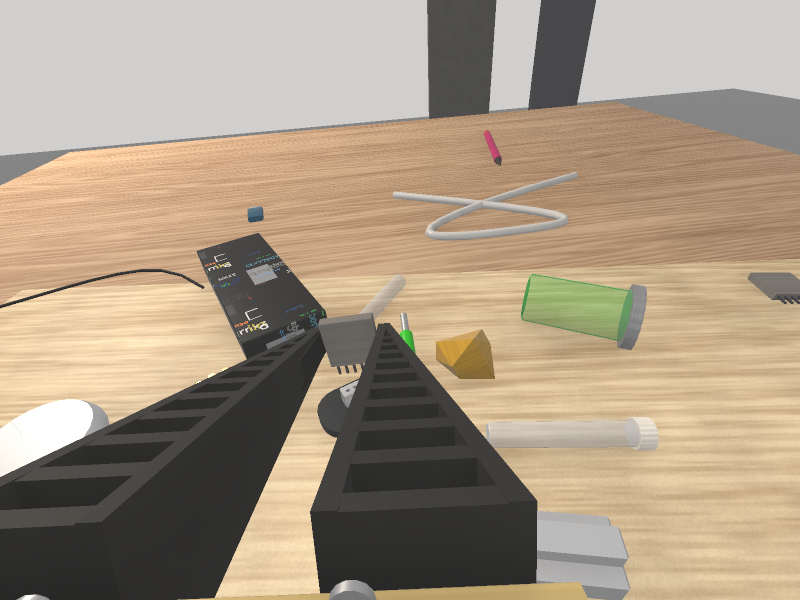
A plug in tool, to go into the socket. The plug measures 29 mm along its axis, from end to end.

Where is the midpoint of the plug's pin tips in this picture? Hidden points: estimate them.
(359, 371)
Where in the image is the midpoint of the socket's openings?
(365, 382)
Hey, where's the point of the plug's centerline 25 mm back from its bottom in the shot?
(347, 326)
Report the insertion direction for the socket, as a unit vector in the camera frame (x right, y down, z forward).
[0.06, 0.81, 0.58]
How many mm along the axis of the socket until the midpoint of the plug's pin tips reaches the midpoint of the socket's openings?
6 mm
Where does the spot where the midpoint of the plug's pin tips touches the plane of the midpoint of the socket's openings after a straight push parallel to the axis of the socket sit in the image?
(361, 381)
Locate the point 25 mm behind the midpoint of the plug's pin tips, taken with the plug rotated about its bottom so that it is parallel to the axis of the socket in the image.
(352, 328)
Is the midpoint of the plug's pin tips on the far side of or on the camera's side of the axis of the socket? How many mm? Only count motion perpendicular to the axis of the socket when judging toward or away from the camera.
Far side, 1 mm
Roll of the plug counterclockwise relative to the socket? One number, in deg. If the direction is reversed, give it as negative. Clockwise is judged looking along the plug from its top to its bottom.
-29
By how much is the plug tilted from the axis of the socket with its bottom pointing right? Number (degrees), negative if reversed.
+4
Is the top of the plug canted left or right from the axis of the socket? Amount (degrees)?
Left, 4 degrees
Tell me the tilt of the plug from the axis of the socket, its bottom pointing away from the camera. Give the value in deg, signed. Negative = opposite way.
-4
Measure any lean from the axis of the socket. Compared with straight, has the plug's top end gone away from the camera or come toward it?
Away
